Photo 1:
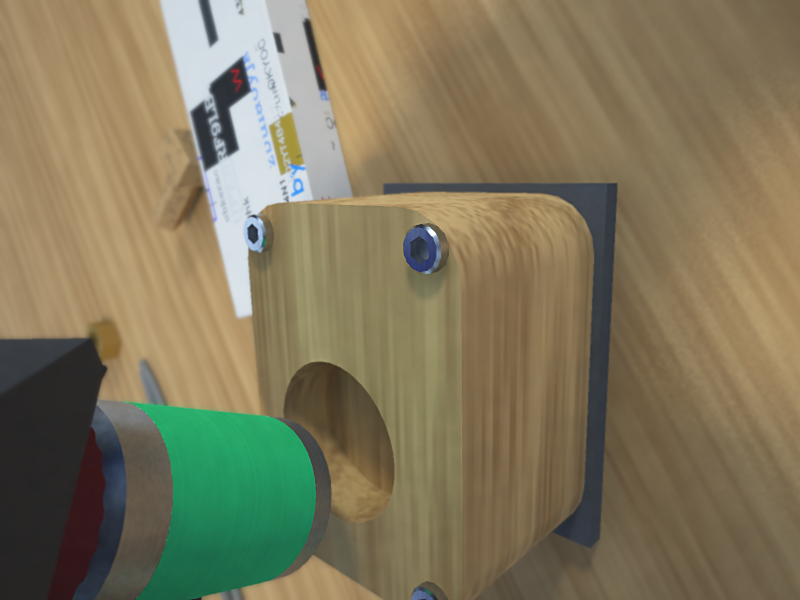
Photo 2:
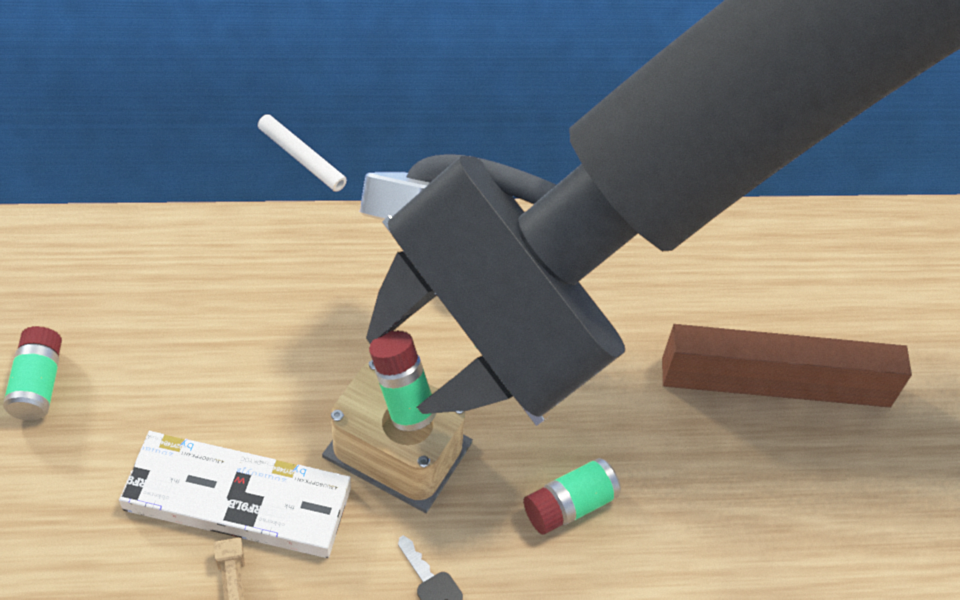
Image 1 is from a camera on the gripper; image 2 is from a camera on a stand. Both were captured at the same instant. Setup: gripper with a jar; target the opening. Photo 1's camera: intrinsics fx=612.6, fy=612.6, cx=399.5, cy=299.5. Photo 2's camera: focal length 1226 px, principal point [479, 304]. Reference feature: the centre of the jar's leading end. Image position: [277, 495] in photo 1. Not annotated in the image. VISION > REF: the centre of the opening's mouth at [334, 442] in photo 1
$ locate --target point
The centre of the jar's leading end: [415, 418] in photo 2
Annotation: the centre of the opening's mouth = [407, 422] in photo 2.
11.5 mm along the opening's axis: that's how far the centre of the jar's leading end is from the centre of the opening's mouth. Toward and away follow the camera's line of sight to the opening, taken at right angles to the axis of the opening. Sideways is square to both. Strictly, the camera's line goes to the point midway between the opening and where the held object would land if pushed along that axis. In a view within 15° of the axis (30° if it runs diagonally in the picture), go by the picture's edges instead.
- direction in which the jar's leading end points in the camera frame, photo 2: [0.23, 0.81, 0.54]
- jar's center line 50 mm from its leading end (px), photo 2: [391, 346]
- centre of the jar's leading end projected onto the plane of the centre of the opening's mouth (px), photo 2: [415, 428]
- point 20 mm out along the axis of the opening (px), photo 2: [408, 403]
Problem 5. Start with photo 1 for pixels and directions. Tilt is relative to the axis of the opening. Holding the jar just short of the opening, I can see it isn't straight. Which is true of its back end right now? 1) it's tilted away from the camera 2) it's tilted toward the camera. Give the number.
2
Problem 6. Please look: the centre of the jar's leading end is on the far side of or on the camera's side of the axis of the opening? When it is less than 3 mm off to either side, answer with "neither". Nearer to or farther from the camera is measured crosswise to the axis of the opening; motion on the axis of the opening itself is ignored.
far side
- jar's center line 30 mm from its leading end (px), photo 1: [114, 504]
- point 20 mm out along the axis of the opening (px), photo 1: [233, 487]
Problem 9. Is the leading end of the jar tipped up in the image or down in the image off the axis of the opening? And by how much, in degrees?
down, 15 degrees
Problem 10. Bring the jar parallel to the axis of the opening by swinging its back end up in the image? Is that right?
no
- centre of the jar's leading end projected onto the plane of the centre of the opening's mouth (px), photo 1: [330, 469]
